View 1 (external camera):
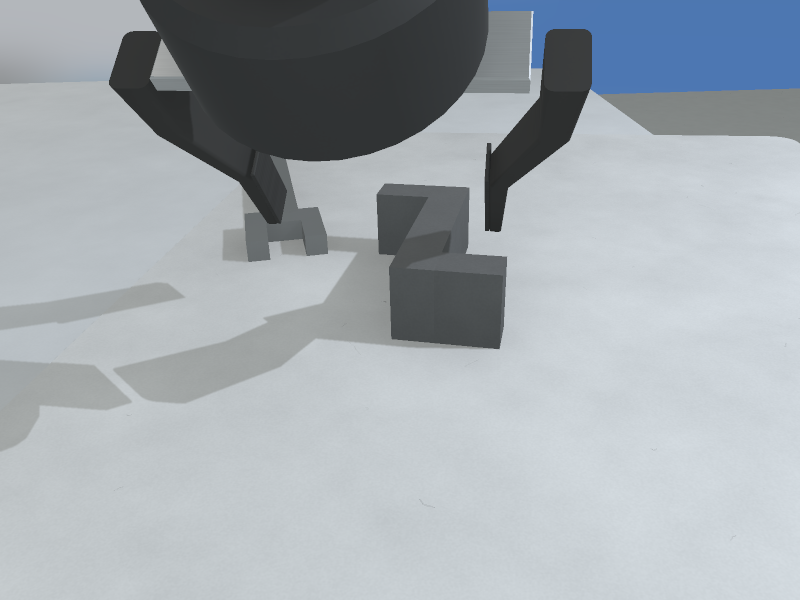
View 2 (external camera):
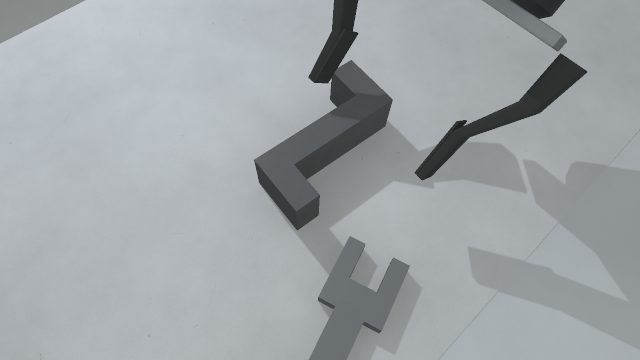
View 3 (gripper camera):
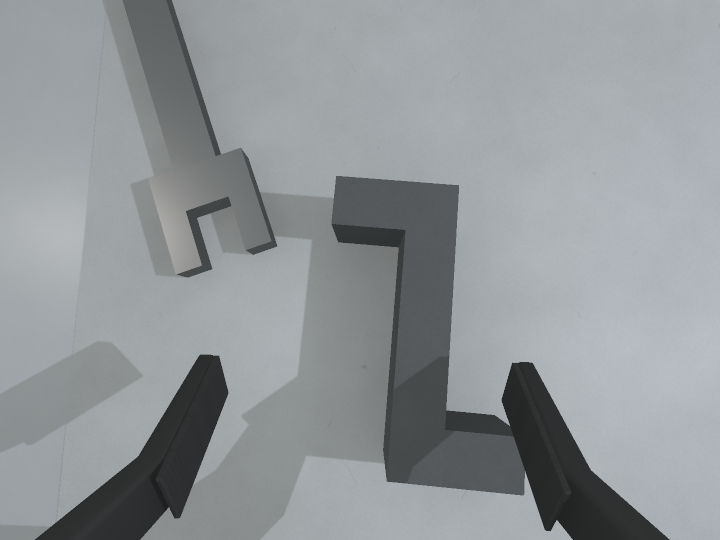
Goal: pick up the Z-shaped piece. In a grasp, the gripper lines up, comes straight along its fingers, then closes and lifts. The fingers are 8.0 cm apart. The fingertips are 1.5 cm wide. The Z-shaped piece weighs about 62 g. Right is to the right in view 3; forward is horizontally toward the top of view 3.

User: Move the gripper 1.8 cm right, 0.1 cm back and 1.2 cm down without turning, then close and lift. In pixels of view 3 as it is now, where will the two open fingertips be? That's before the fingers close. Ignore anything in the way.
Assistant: (294, 371) and (551, 377)

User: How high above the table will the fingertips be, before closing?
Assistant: 2.8 cm

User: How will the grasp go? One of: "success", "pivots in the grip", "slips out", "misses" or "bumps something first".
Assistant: success

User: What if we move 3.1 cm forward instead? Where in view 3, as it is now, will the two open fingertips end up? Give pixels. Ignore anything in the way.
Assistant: (228, 267) and (501, 272)

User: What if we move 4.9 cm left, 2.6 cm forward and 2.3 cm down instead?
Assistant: (114, 291) and (339, 295)

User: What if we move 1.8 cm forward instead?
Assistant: (227, 310) and (503, 316)

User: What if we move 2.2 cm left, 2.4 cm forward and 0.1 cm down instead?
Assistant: (154, 290) and (423, 296)
